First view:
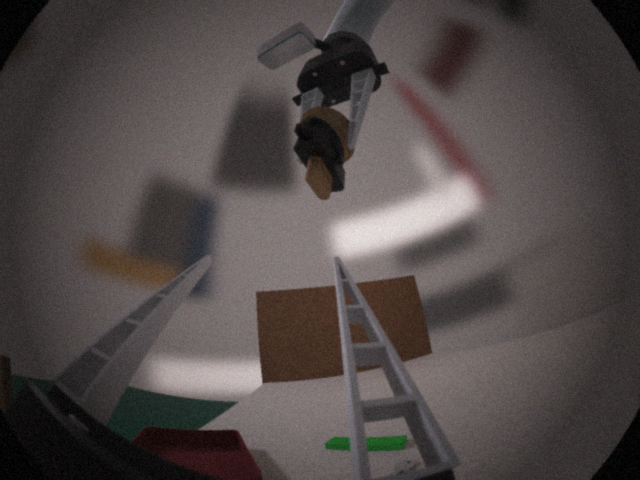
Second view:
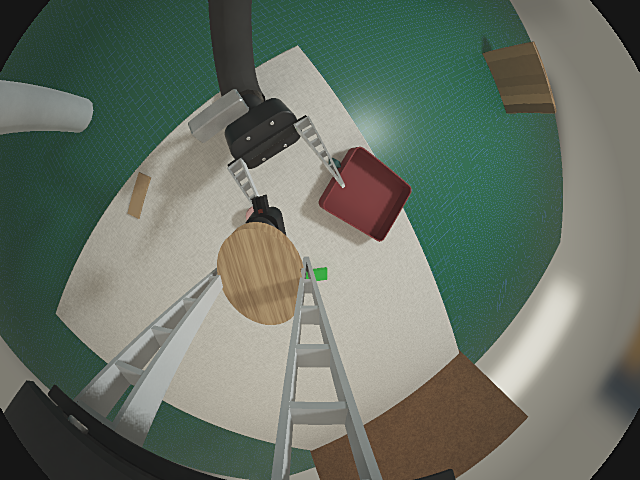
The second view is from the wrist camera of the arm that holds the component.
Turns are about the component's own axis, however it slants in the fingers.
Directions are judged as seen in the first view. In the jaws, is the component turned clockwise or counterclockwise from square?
Clockwise
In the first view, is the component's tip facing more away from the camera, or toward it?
Toward
